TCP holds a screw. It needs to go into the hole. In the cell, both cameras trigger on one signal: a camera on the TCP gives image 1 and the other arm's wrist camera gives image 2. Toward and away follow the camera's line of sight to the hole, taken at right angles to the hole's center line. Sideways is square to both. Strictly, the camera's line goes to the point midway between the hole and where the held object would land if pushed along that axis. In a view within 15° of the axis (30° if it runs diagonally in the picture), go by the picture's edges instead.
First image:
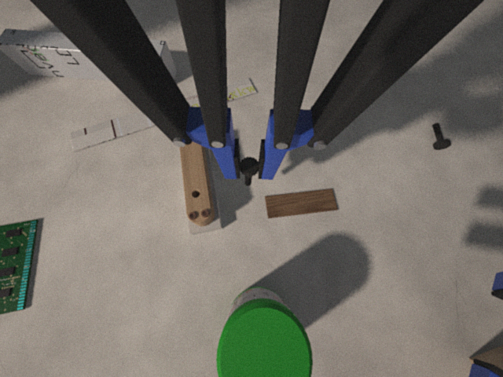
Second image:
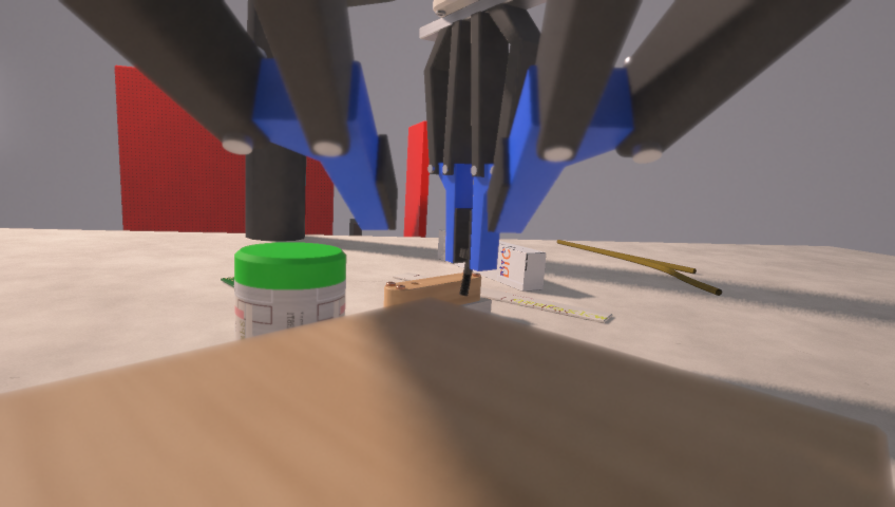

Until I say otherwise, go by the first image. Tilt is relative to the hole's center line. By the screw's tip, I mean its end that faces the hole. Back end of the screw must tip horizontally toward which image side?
Left
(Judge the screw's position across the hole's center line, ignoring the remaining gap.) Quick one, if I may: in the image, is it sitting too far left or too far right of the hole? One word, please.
right
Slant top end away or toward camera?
toward
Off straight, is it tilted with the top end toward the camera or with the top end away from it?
Top away
